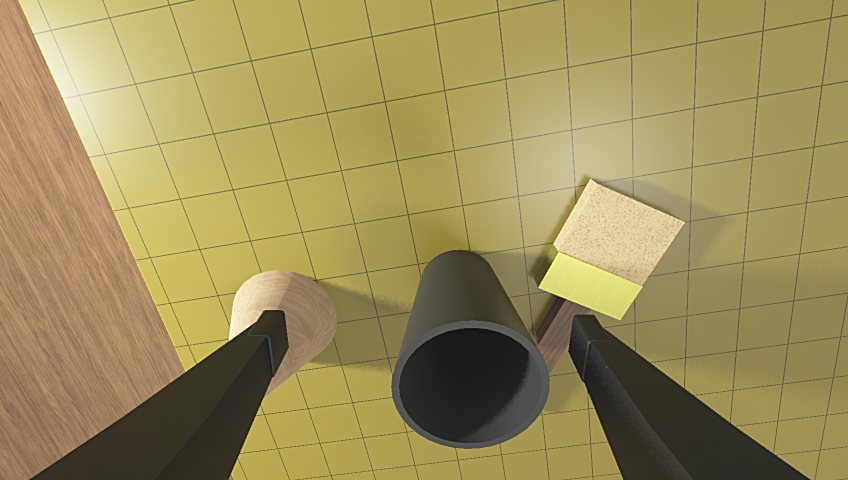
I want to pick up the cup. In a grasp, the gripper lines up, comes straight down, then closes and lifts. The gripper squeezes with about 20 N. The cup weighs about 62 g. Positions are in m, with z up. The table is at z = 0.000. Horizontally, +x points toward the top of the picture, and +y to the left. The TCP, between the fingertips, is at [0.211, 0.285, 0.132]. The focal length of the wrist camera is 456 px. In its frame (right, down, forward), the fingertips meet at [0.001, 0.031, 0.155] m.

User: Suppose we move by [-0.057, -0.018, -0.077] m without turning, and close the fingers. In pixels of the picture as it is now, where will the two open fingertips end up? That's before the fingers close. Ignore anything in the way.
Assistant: [374, 341] and [551, 343]

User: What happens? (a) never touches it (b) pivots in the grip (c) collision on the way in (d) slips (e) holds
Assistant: e
